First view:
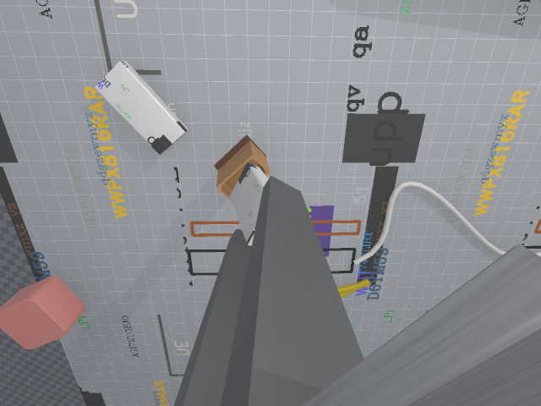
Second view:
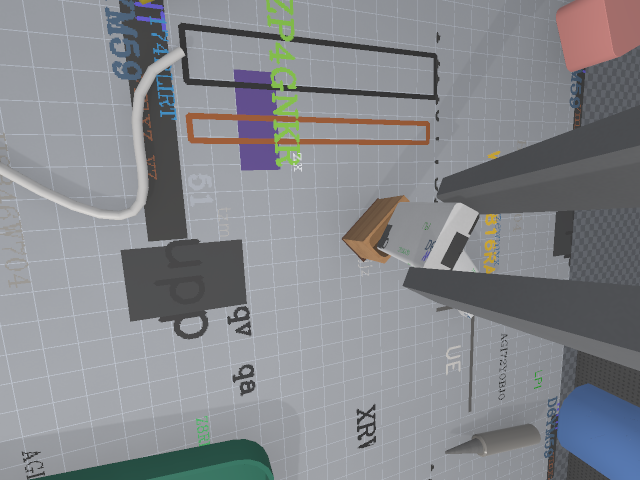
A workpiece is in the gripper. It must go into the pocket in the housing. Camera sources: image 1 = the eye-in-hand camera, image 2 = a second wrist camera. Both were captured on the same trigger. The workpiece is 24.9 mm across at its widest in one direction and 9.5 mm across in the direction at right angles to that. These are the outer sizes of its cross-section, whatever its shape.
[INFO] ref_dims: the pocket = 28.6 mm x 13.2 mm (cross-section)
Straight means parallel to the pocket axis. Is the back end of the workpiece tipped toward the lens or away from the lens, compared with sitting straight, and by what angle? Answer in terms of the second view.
Toward the lens, 8.6°
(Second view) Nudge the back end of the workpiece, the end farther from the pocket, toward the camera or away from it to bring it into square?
Away from it
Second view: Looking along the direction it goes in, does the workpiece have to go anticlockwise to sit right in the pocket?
No
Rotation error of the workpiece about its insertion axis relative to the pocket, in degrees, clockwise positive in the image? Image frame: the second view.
-18.0
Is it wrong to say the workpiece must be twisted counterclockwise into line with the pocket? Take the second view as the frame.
Yes
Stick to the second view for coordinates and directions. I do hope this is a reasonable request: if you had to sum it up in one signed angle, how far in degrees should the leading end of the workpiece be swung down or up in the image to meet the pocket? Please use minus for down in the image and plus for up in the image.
-4.1°
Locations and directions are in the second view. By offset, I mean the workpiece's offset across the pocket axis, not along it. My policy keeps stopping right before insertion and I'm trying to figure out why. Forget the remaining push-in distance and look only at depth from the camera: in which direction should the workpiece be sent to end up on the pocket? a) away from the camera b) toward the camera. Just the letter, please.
a
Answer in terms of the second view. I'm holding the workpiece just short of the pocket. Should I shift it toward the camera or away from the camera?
I should shift it away from the camera.
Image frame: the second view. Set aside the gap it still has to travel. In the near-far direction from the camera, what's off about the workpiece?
It's too near the camera.
